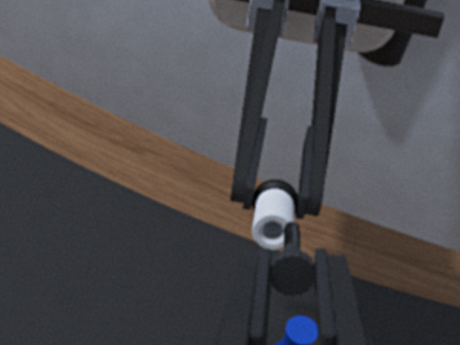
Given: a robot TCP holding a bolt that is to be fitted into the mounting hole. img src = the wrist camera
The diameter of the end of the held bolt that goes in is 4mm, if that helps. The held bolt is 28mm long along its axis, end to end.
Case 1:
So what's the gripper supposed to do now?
Swing the bolt's tail end 3 deg away from the viewer, pivoting on its tip. Shift the bolt 4.8 mm to the left and 1.6 mm away from the viewer. Then push it straight in.
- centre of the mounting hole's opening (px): (272, 232)
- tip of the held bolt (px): (291, 228)
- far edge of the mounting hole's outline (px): (272, 241)
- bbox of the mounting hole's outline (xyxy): [262, 223, 283, 241]
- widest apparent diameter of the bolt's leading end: 16 px
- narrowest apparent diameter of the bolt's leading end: 14 px
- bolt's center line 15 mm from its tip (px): (292, 251)
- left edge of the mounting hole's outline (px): (262, 231)
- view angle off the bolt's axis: 21 deg
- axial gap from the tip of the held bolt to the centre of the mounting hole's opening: 0.3 mm
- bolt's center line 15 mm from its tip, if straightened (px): (291, 255)
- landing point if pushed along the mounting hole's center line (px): (291, 227)
